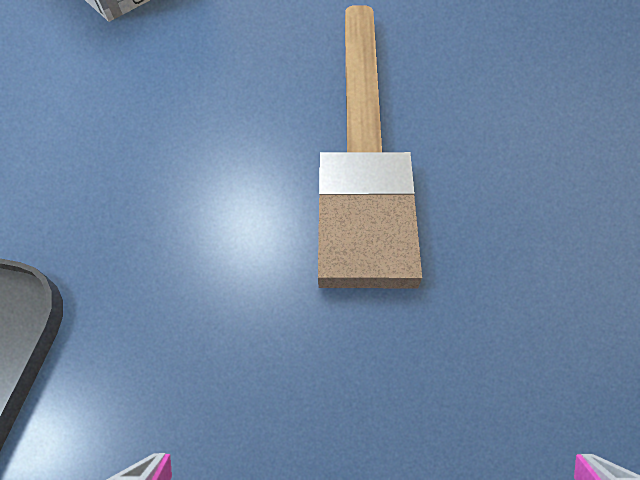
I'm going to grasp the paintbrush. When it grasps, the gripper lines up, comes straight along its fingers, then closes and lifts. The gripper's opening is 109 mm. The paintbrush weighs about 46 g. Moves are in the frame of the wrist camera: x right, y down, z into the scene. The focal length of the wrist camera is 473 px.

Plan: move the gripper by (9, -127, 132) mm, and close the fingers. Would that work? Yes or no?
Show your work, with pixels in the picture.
Open fingertips: (263, 121) and (461, 118)
Their height above the table: 11 mm
Way in: clear.
The fingers overlap it by 4 mm from their tips.
Width at the pads: 17 mm
Once gripped, the pads press on it head-on.
Weight: about 46 g
Center of mass: (364, 153)
The pads can hold that.
Answer: Yes

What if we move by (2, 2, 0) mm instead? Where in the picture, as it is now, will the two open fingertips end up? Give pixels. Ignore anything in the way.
(178, 472) and (581, 473)
